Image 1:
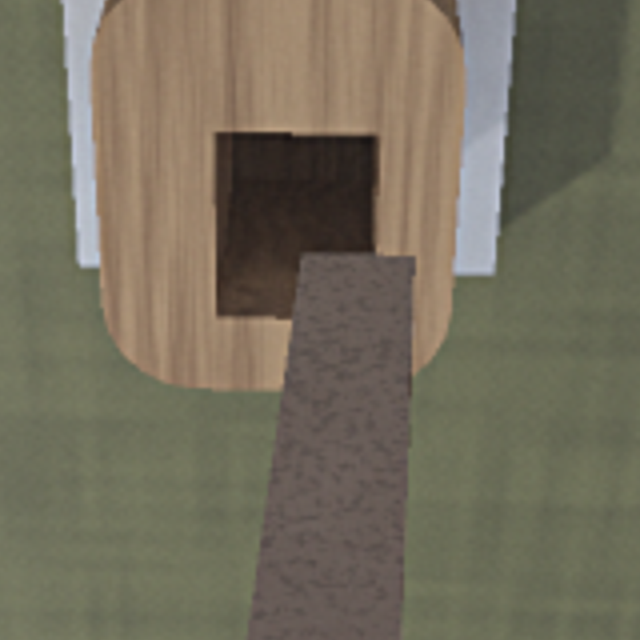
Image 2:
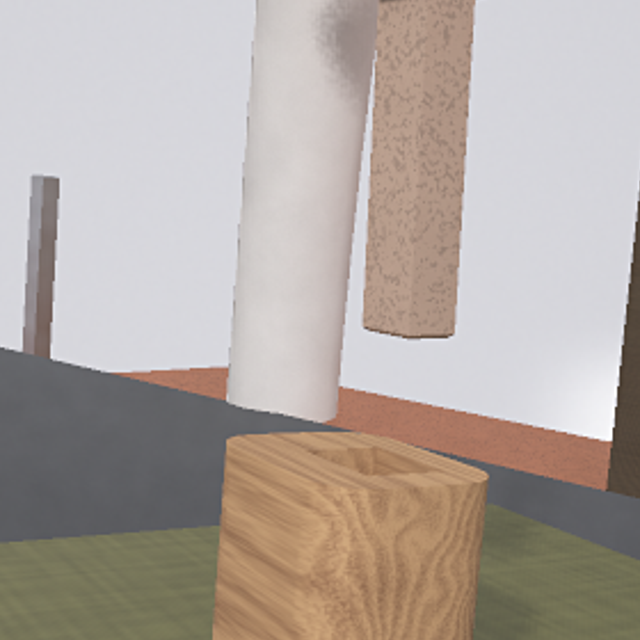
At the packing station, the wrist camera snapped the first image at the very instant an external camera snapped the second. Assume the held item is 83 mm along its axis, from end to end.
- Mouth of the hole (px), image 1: (296, 229)
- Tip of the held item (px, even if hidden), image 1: (358, 320)
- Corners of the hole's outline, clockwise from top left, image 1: (213, 131), (381, 135), (374, 321), (216, 317)
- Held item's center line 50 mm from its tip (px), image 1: (335, 582)
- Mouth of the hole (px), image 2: (373, 460)
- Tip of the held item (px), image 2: (407, 334)
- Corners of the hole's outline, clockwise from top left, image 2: (304, 450), (377, 447), (444, 471), (367, 476)
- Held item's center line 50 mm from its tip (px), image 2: (421, 88)
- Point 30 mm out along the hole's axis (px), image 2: (385, 315)
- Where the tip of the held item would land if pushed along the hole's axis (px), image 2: (396, 457)
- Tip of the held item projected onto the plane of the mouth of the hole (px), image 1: (357, 218)

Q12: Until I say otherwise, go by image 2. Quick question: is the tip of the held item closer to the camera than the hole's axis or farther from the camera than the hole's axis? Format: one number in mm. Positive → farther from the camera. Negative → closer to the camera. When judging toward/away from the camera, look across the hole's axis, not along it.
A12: 5.5

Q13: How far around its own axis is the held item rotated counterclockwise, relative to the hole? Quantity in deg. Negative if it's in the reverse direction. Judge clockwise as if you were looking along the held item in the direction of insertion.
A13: 1

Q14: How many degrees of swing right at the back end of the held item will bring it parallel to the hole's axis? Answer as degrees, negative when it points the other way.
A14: 2

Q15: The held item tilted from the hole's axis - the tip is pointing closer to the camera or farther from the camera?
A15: Farther

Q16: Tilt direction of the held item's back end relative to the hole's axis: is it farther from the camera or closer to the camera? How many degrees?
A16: Closer, 2°

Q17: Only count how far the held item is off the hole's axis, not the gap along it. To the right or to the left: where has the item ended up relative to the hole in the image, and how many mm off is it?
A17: To the right, 4.8 mm
